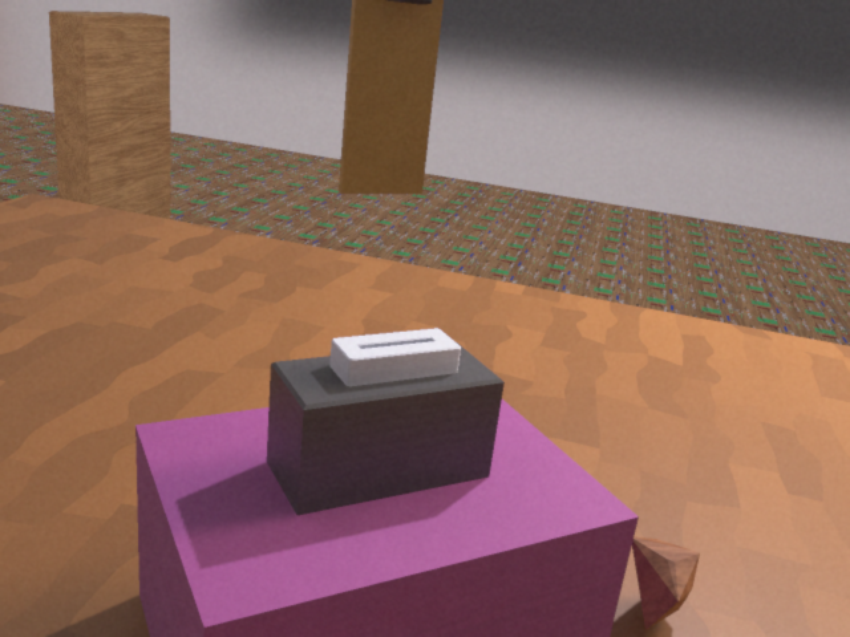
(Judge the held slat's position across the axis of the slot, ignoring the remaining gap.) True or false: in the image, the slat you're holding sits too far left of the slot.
True
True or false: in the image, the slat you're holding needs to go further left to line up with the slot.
False
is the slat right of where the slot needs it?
no
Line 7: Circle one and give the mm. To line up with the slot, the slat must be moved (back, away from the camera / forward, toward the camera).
Back, away from the camera, 3.7 mm
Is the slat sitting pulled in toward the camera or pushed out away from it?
Pulled in toward the camera, 3.7 mm.
